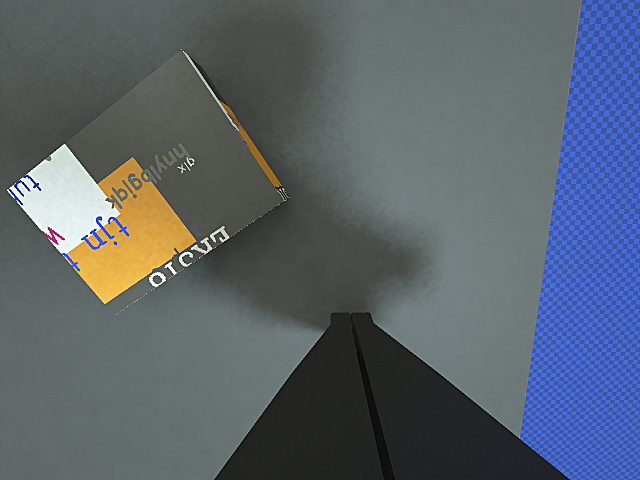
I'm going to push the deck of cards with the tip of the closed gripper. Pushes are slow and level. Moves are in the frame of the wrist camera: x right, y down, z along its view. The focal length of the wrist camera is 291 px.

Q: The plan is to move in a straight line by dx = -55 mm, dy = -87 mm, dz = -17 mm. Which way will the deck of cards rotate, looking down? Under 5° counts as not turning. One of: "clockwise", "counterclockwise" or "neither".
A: counterclockwise
